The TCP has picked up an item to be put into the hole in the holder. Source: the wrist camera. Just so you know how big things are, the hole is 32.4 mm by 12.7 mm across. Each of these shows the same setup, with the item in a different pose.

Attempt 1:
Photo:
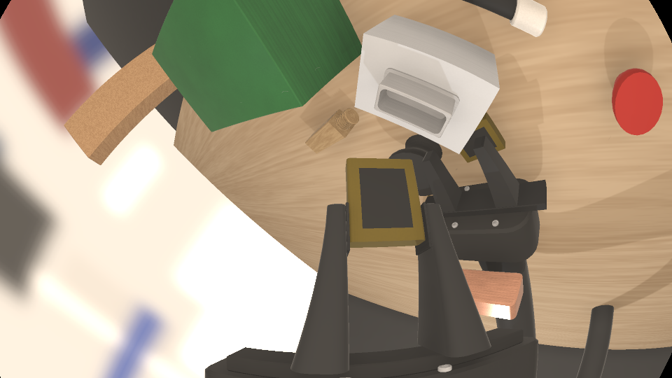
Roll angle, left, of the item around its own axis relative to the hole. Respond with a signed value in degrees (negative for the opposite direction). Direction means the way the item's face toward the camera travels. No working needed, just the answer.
0
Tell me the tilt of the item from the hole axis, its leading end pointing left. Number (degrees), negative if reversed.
+30
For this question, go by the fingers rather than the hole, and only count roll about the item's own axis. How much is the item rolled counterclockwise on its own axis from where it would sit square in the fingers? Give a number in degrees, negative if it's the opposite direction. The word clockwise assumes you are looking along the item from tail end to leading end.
0
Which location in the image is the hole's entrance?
(411,111)
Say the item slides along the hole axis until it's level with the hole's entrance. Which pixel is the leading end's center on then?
(396,132)
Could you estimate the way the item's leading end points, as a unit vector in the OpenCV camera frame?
[0.00, -0.91, 0.42]
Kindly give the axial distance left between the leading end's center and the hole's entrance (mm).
24.2 mm

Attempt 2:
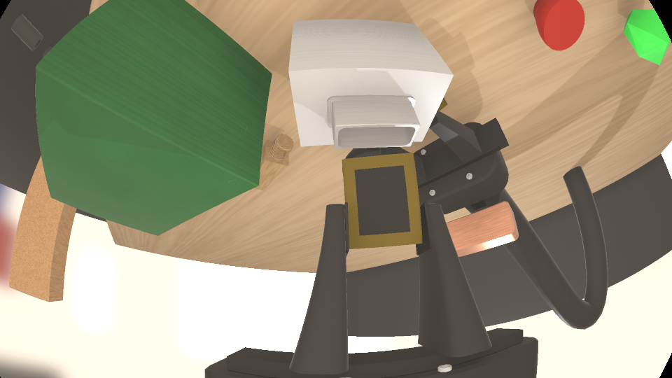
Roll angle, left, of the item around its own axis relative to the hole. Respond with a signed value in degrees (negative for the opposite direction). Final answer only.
+12
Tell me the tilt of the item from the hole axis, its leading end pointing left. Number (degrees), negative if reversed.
-6
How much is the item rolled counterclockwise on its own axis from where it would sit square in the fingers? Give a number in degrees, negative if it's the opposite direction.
+11
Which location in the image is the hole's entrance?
(376,136)
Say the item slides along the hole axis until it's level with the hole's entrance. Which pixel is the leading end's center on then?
(374,145)
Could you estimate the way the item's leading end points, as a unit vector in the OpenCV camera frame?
[-0.06, -0.99, 0.13]
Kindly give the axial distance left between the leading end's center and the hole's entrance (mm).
7.1 mm

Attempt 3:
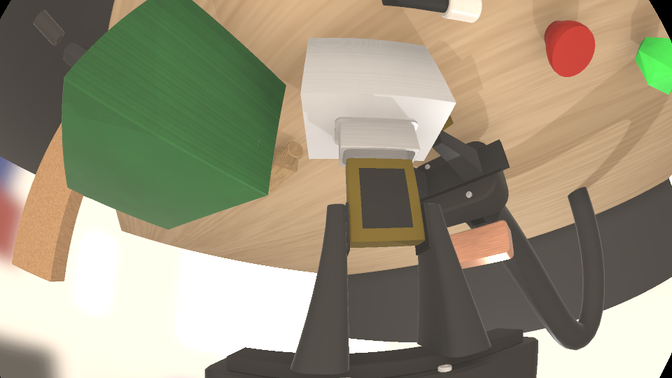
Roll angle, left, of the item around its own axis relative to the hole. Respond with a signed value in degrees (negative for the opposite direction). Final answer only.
0
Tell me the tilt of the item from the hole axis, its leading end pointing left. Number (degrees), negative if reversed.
0
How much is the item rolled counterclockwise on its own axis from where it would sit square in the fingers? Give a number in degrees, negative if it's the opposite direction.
0
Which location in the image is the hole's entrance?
(378,157)
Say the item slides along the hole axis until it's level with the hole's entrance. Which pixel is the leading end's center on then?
(378,159)
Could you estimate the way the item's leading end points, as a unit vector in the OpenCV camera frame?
[0.00, -0.91, 0.42]
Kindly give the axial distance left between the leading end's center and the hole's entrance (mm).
2.8 mm
